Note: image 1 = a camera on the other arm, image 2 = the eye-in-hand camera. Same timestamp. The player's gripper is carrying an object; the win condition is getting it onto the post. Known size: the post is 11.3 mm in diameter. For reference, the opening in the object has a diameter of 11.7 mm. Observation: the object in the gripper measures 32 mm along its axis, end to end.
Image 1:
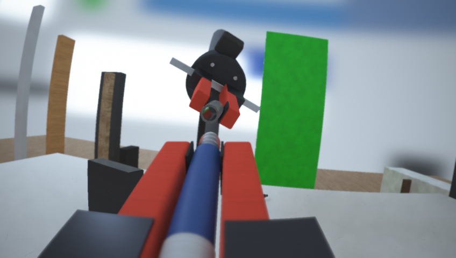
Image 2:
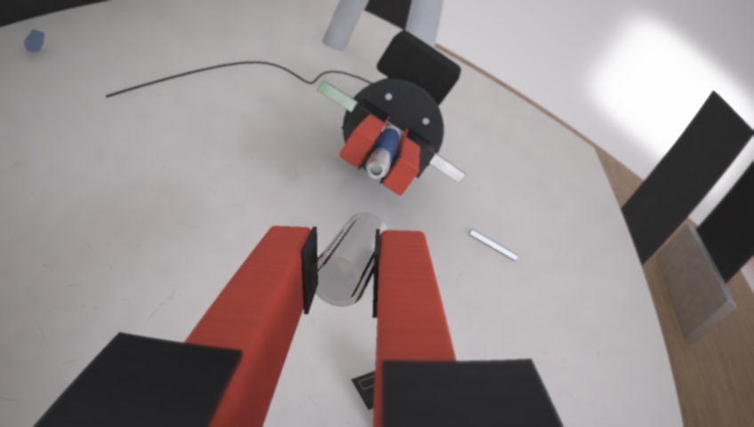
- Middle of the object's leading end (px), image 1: x=209, y=114
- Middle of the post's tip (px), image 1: x=210, y=139
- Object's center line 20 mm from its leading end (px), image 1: x=213, y=110
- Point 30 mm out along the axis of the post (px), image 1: x=213, y=125
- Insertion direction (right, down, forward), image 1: [0.00, 0.28, -0.96]
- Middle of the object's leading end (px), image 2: x=365, y=234
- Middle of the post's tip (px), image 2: x=376, y=170
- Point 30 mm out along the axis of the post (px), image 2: x=368, y=188
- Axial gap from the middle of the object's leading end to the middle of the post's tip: 67.6 mm
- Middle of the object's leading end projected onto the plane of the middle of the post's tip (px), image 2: x=384, y=177
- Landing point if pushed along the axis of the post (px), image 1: x=201, y=141
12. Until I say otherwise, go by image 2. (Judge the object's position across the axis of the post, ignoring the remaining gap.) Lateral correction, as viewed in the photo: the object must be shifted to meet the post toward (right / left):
Left
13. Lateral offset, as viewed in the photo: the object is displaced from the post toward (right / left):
Right
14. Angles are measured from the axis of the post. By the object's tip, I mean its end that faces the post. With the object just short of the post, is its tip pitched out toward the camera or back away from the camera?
Out toward the camera
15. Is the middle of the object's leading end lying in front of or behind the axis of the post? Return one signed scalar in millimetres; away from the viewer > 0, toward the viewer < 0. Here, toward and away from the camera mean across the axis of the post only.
+2.2
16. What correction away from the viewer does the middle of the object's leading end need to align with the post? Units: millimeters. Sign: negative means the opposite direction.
-2.2
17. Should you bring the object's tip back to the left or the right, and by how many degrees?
The left, 6°
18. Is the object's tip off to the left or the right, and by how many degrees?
The right, 6°
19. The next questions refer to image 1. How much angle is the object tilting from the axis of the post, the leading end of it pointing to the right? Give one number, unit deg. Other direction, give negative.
-6
